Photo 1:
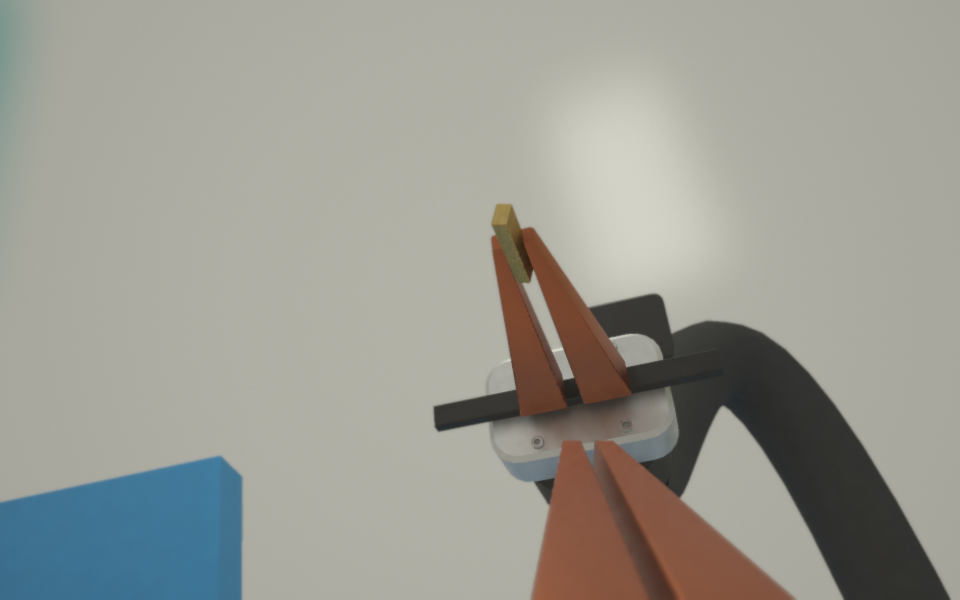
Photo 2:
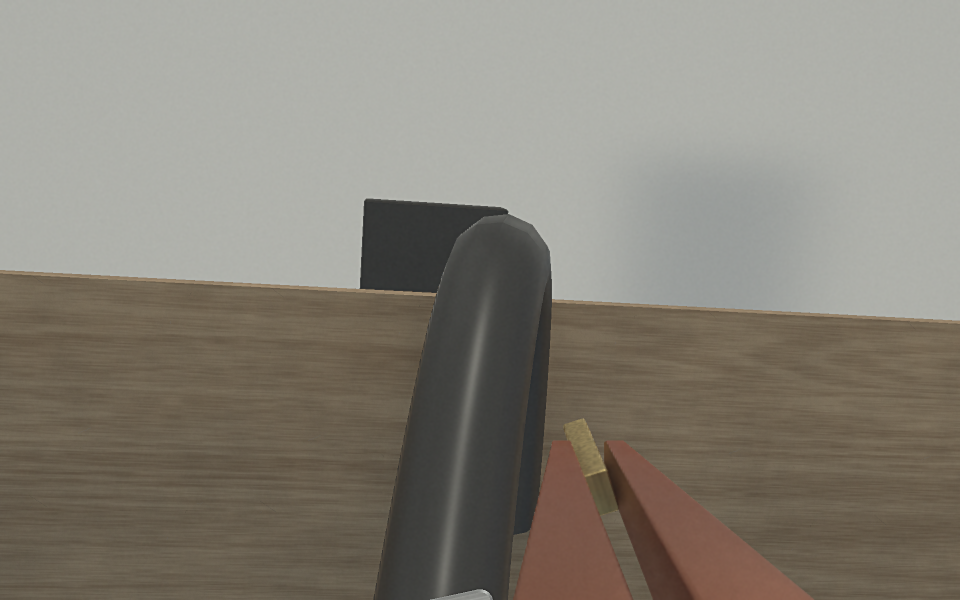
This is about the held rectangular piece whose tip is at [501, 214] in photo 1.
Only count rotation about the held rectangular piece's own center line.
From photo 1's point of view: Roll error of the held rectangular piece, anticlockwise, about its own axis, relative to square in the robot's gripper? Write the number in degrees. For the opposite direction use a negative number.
-18
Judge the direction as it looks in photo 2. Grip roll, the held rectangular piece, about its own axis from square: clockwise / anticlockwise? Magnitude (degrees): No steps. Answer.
anticlockwise, 18°
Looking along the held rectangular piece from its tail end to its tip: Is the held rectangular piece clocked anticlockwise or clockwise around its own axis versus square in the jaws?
anticlockwise
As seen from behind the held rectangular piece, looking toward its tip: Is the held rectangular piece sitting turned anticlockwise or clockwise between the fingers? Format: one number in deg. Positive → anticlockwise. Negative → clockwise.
18
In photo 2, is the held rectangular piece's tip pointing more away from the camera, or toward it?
away
